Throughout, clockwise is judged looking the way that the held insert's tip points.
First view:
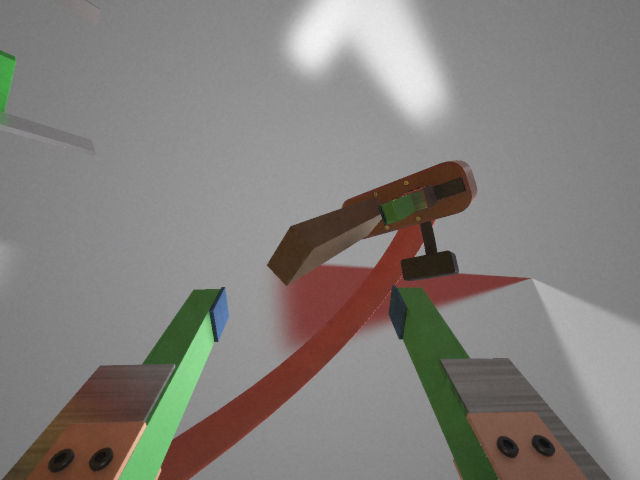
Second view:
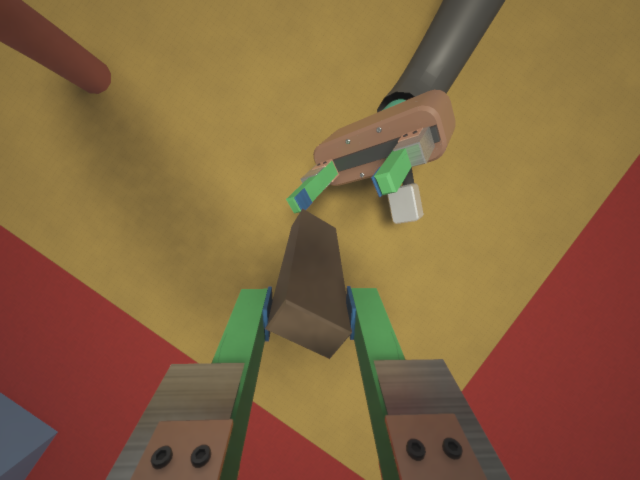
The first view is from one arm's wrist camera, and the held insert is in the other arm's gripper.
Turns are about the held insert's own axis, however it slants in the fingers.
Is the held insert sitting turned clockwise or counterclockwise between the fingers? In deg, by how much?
clockwise, 31°
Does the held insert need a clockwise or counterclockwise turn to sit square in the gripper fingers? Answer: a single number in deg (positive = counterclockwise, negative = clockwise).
31
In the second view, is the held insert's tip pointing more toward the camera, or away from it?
away
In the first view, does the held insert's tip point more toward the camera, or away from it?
toward
